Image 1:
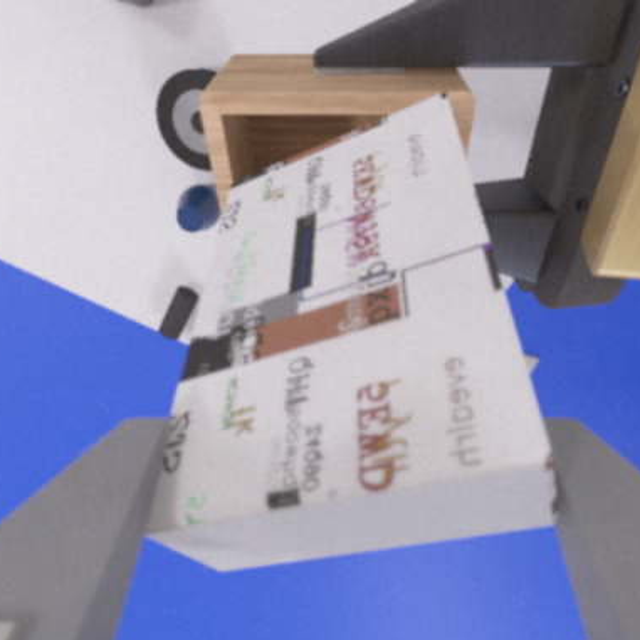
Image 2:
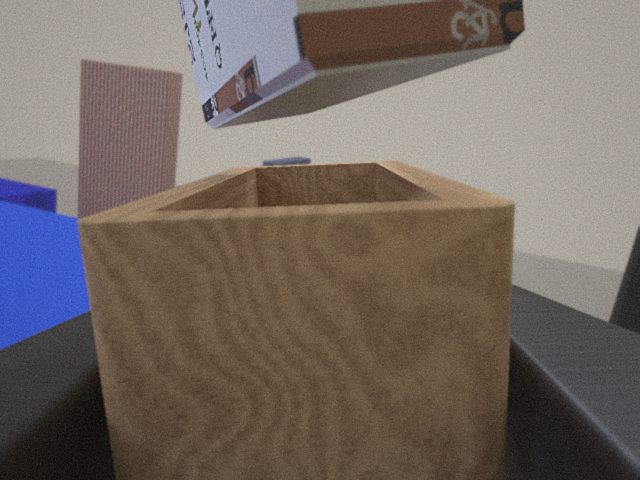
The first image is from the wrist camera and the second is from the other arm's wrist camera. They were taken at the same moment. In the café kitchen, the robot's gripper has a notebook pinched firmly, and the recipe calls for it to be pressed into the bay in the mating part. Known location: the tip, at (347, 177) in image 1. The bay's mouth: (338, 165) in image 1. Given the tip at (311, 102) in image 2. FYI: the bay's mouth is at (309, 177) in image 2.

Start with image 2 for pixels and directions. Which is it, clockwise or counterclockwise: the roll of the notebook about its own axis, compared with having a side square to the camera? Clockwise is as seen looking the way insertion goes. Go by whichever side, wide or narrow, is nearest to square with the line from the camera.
Counterclockwise
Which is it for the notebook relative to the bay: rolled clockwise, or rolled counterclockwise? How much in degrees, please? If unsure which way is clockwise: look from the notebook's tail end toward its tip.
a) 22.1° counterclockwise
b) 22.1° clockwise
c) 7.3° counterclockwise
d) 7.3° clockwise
a
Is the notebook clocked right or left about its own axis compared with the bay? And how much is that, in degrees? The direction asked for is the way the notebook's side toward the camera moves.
Right, 22.1°
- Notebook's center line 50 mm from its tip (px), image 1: (347, 298)
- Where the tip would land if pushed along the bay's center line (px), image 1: (347, 162)
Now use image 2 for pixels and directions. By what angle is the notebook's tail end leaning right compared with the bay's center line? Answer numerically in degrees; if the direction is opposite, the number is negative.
-7.5
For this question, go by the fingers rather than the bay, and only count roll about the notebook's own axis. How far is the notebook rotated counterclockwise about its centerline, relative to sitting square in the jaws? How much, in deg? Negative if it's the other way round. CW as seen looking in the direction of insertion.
+22.1
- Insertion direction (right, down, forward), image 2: [0.04, 0.98, 0.21]
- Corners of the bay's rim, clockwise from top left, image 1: (220, 114), (455, 114), (441, 210), (237, 210)
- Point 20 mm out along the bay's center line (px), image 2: (303, 42)
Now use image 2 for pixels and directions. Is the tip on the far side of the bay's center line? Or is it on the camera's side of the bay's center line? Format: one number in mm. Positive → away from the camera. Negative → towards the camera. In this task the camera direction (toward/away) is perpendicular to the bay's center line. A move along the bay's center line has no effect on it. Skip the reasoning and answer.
-2.7
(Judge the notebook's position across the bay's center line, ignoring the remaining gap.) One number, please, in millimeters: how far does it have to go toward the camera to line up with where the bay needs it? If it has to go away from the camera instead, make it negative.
-2.7 mm
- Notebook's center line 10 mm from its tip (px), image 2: (299, 31)
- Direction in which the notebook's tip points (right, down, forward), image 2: [0.17, 0.96, 0.21]
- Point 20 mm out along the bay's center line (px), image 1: (337, 193)
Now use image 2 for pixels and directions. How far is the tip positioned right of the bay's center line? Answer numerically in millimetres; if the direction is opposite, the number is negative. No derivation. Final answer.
+0.8
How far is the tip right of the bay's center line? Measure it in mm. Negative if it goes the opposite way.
+0.8
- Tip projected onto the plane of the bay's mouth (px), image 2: (315, 178)
